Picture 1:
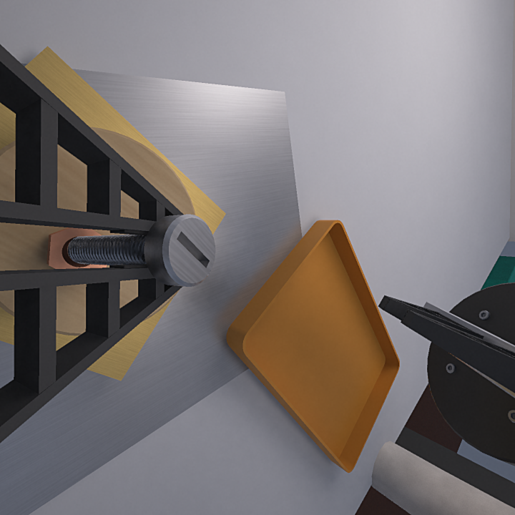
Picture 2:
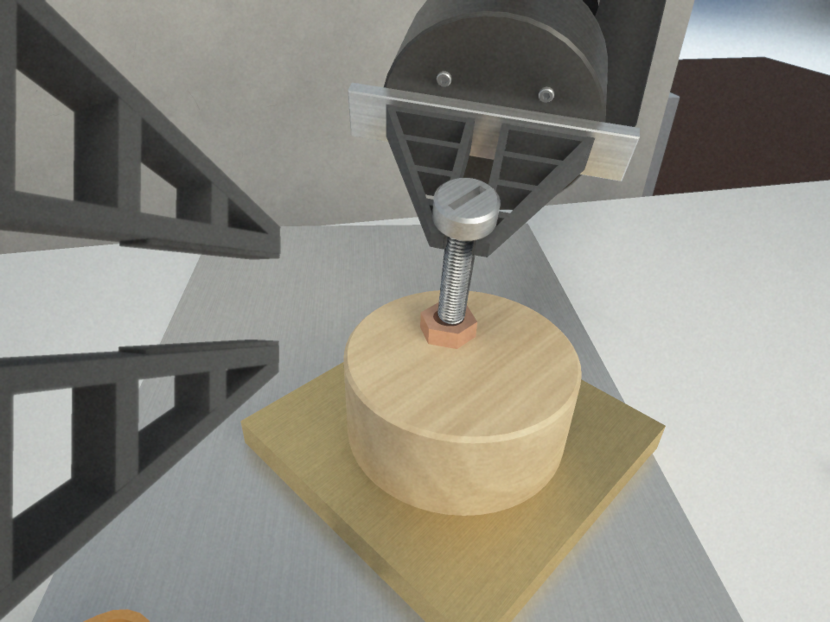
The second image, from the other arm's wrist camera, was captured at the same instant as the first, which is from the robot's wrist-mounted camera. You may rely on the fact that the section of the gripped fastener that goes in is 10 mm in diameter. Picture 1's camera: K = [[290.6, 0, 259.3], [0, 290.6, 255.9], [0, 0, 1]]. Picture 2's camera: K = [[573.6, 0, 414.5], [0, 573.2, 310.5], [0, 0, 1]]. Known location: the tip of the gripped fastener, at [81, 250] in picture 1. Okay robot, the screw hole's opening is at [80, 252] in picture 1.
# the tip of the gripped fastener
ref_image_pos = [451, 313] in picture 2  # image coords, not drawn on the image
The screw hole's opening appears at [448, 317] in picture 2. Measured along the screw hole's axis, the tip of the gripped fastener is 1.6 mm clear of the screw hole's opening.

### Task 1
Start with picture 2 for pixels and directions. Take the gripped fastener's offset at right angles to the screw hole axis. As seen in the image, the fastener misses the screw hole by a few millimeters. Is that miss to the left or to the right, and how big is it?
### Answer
To the right, 0.8 mm

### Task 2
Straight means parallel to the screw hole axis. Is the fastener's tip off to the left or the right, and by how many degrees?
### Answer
The left, 2°

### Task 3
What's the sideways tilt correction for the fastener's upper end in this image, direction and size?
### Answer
Left, 2°

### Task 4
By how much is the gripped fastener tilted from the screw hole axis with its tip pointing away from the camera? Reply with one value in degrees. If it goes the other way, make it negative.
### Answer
+18

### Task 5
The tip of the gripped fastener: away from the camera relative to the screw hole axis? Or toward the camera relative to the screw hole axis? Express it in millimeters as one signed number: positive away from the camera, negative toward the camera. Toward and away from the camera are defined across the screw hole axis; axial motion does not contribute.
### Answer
-0.1
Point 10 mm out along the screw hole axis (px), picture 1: [86, 254]
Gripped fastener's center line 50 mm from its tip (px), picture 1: [180, 250]
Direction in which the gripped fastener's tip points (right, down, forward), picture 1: [-0.85, -0.01, 0.52]
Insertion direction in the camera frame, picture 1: [-0.65, -0.09, 0.75]
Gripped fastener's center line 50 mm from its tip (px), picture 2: [465, 210]
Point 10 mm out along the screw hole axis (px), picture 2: [450, 293]
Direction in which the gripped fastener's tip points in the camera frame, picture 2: [-0.03, 0.60, 0.80]
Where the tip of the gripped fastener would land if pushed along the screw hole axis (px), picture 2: [451, 317]
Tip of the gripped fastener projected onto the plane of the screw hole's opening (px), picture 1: [80, 249]
